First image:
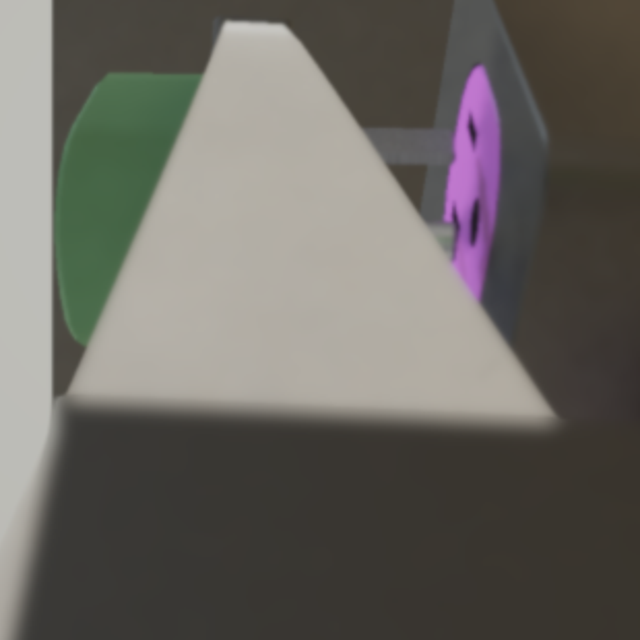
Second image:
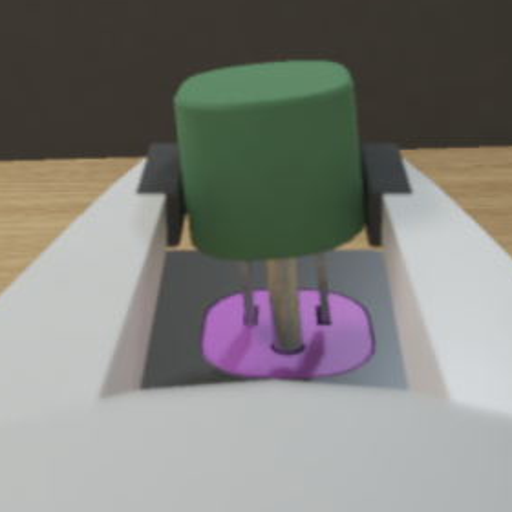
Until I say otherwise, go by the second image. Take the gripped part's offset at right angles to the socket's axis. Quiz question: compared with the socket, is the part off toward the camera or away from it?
Toward it
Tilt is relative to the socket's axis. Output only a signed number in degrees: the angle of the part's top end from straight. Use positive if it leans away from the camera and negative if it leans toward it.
3
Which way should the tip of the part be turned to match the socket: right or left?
Left
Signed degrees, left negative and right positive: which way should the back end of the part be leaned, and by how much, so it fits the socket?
+6°
